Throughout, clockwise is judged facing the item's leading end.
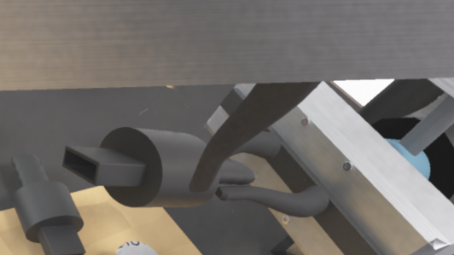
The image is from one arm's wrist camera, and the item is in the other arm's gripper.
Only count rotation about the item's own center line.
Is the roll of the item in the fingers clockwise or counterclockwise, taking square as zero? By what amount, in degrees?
30° counterclockwise
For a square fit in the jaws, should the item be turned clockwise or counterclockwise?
clockwise
